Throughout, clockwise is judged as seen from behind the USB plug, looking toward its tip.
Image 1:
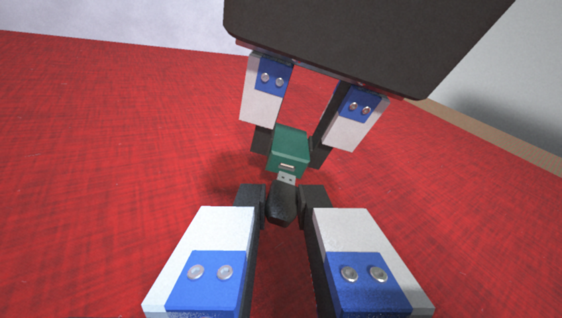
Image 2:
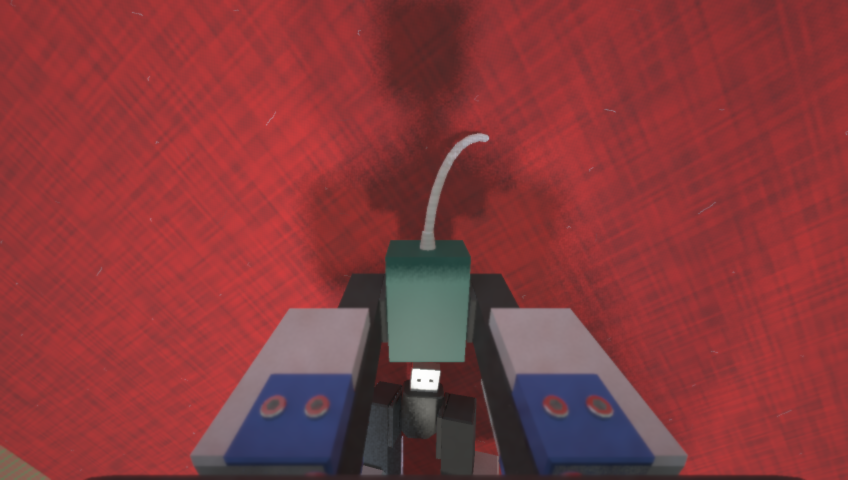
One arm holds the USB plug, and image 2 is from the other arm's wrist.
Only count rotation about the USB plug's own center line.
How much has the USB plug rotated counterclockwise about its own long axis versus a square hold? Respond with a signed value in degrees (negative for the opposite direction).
-17
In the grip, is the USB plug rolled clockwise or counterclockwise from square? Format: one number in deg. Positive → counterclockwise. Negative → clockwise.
-17
